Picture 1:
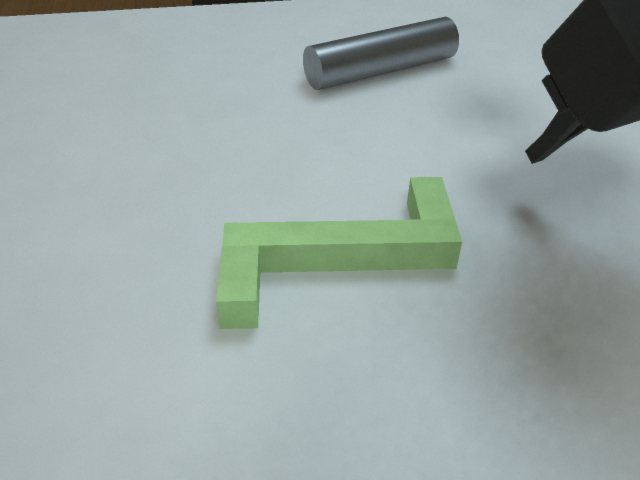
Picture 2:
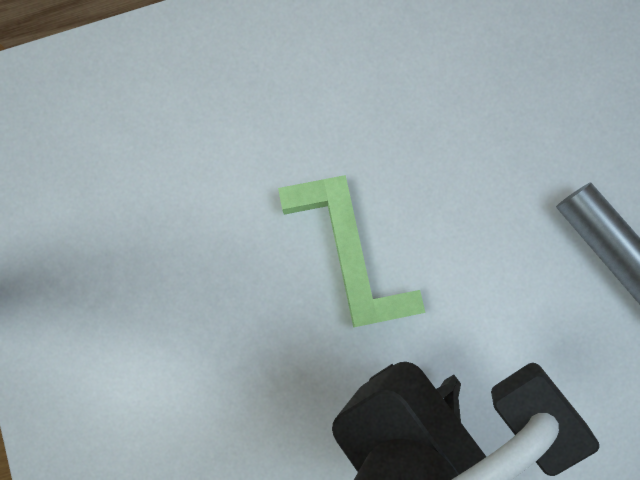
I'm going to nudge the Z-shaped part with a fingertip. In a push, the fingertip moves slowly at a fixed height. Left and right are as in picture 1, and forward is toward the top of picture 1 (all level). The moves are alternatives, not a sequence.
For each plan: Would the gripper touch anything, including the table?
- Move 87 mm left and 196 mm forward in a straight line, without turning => Yes
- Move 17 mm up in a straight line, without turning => No
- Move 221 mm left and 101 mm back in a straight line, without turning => No
